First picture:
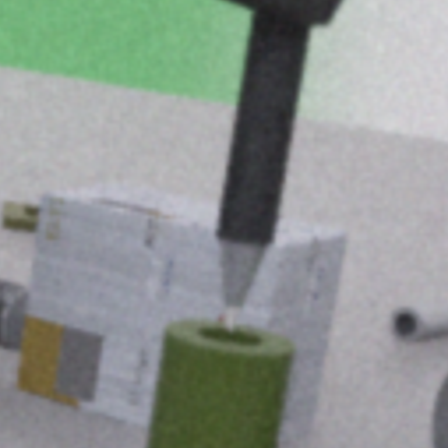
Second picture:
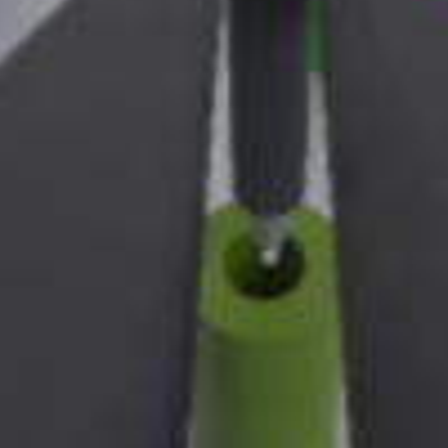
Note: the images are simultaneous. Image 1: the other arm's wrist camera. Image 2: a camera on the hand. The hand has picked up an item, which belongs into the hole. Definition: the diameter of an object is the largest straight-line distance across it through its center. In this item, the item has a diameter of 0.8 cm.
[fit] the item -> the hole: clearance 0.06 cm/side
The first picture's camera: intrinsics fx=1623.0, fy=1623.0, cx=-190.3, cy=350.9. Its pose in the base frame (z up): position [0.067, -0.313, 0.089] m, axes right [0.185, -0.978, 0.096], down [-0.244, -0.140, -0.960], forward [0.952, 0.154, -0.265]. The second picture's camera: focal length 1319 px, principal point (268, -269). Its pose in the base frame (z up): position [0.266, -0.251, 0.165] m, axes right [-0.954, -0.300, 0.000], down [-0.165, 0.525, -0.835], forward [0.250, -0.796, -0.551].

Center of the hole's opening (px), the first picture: (229, 336)
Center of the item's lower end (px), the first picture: (229, 328)
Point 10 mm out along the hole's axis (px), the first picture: (241, 266)
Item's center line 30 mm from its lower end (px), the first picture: (266, 112)
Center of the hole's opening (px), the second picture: (264, 263)
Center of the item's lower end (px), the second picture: (268, 260)
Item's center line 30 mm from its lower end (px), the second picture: (268, 68)
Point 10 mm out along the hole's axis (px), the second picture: (264, 205)
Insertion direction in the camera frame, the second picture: [0.00, 0.83, 0.55]
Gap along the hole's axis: 1.2 mm
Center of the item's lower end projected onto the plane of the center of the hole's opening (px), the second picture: (268, 267)
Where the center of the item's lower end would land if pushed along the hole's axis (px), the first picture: (227, 336)
